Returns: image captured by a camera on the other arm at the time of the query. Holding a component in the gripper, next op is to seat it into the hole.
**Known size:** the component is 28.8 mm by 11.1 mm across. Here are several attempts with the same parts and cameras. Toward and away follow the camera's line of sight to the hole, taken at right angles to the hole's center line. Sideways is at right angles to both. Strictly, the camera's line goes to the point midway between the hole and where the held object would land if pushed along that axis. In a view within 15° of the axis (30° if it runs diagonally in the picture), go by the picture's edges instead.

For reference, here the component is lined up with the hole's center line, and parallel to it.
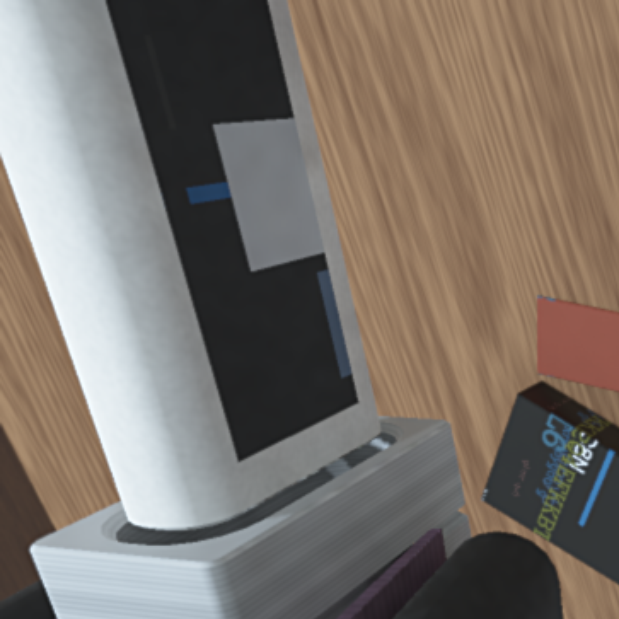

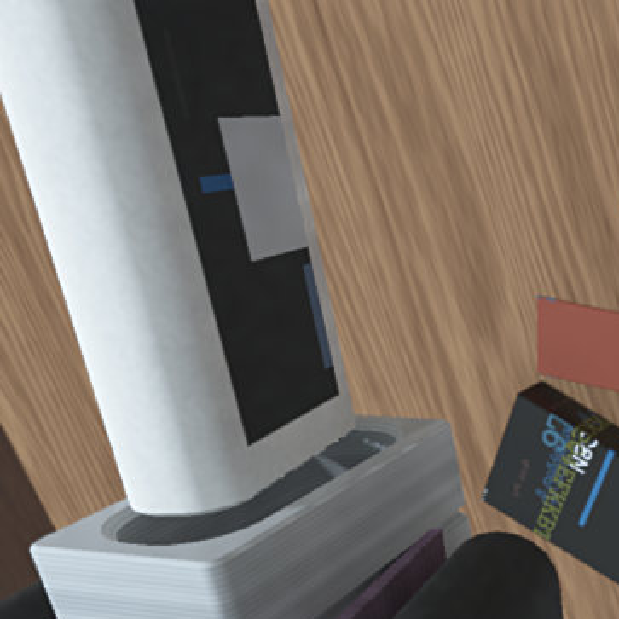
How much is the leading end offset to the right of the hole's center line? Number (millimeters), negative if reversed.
-0.9
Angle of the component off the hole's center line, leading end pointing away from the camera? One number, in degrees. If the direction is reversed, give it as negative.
-1
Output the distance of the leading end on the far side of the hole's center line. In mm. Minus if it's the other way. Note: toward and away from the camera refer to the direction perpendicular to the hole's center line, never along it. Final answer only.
+2.3
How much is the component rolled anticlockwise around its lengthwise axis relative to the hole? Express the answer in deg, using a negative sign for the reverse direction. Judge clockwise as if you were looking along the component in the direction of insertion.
+10
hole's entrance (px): (269, 473)
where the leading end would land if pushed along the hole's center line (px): (258, 468)

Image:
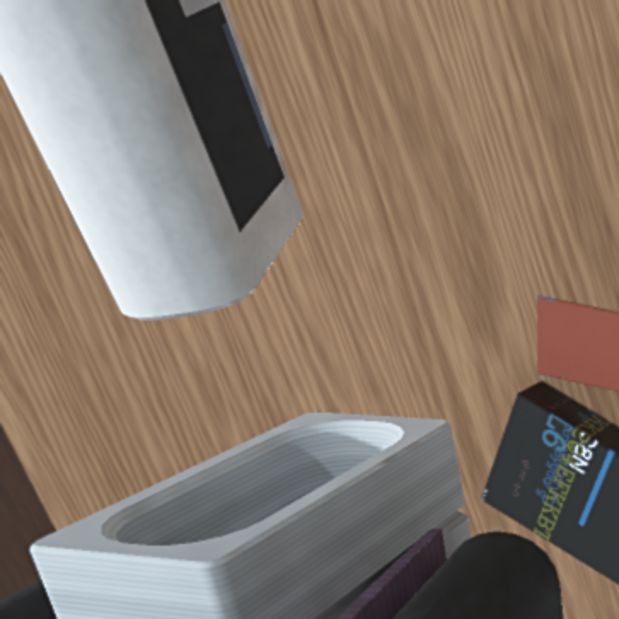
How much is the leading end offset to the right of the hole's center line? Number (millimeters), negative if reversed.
+1.0
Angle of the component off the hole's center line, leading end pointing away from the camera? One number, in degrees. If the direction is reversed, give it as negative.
+8
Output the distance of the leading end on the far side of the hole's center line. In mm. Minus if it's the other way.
+1.8
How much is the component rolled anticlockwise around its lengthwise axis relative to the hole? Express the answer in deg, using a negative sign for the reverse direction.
+25
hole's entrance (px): (269, 473)
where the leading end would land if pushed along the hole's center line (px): (278, 466)

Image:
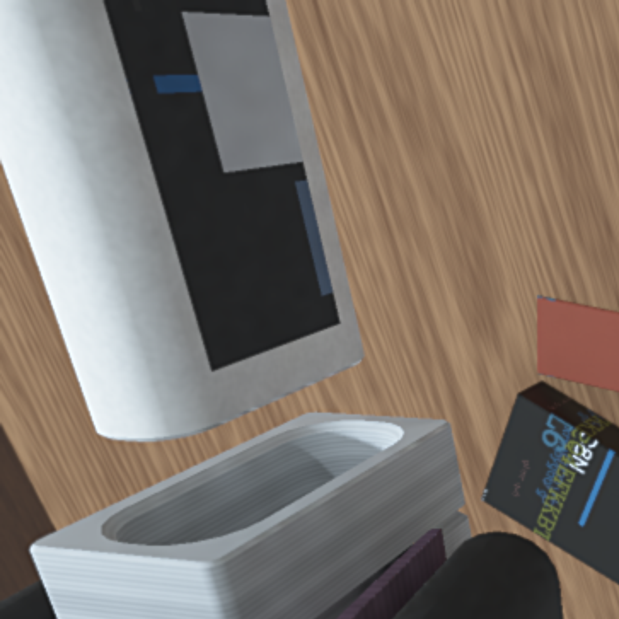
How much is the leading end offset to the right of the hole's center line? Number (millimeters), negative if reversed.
0.0
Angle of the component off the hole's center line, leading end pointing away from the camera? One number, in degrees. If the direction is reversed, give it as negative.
0
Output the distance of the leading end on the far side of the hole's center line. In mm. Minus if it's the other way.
-0.1
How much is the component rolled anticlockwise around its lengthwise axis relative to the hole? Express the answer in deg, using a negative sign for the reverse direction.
0
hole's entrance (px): (269, 473)
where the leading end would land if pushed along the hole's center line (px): (269, 473)

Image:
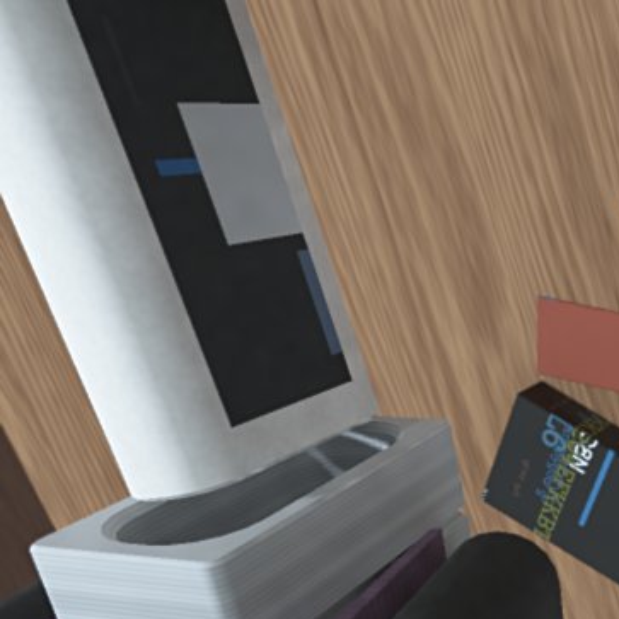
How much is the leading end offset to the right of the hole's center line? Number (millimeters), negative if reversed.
+0.6
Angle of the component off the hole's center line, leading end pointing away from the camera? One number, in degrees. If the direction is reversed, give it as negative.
-8
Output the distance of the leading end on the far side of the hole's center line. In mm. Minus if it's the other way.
+2.8
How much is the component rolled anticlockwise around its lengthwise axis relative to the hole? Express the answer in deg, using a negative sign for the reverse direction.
0
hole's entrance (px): (269, 473)
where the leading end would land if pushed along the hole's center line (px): (273, 464)

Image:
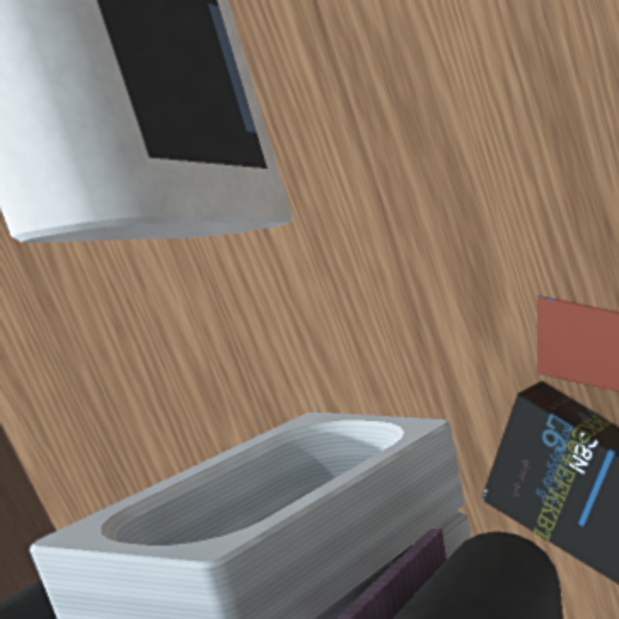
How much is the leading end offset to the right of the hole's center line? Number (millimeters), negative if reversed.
-2.3
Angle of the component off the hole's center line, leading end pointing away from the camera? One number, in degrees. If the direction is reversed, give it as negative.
-11
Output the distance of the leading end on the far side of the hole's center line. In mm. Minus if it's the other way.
-2.7
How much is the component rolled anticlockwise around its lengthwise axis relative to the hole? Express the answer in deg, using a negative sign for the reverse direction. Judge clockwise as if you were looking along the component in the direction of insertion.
+13
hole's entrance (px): (269, 473)
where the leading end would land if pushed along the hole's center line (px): (246, 487)

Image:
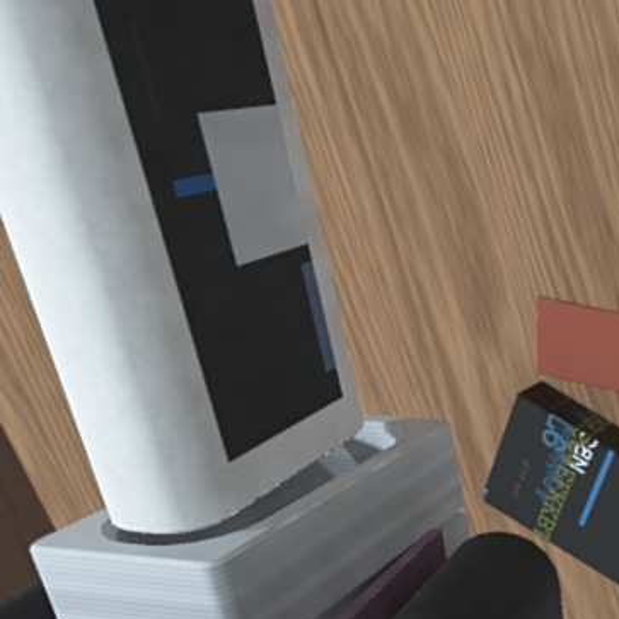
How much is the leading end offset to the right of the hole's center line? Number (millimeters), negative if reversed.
-1.4
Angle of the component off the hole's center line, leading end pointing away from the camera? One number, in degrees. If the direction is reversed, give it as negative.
+2
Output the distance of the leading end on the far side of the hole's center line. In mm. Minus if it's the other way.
-1.8
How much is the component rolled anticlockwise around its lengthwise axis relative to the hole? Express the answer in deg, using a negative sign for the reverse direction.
+3
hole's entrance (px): (269, 473)
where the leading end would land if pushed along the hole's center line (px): (256, 482)

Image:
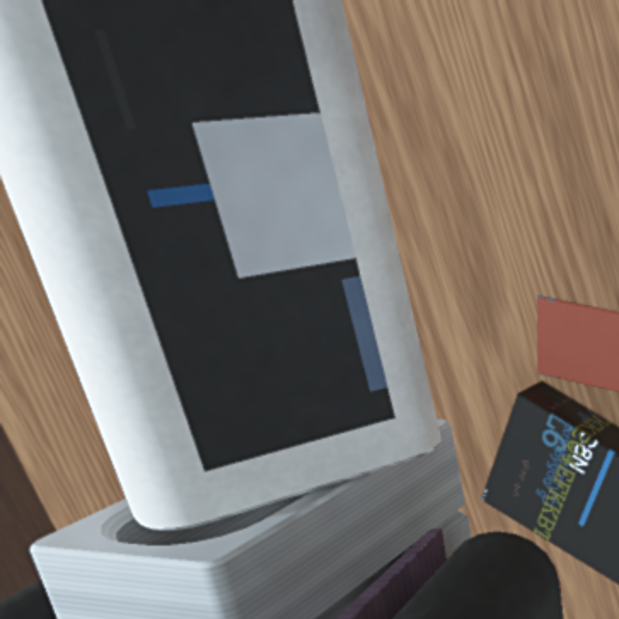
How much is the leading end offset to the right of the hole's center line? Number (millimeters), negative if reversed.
+2.6
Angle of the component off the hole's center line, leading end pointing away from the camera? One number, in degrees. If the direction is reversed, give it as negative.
0
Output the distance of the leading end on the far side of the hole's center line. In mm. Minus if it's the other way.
-4.2
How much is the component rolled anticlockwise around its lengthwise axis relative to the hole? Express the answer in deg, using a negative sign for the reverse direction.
-33
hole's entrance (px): (269, 473)
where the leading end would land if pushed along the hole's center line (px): (300, 481)
